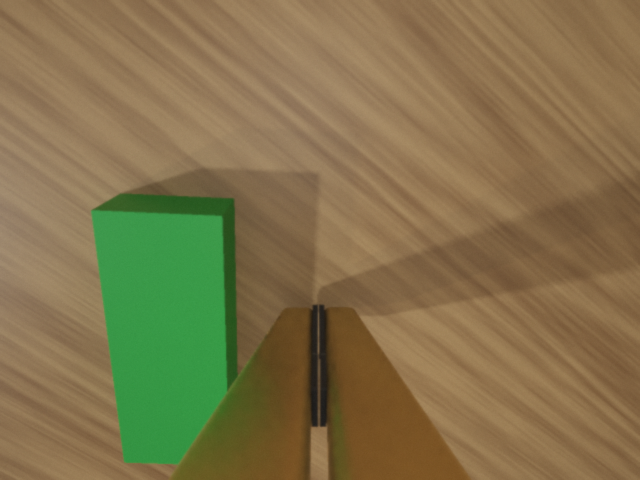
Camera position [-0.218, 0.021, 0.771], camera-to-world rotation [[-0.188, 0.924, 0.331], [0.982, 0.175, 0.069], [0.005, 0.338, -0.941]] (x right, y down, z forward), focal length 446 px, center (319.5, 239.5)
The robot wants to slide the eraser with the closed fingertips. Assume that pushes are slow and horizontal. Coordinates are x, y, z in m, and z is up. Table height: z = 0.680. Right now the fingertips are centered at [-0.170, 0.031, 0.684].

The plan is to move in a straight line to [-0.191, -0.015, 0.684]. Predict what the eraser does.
It slides, and turns counterclockwise by about 40° (seen from above).

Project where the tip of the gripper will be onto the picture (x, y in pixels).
[109, 189]

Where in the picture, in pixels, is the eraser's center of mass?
[177, 335]

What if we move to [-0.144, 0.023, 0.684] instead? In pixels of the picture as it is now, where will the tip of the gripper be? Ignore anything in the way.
[265, 406]

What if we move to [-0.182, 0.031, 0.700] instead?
[332, 303]

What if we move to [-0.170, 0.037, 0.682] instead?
[346, 318]

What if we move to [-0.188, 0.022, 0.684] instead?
[292, 237]
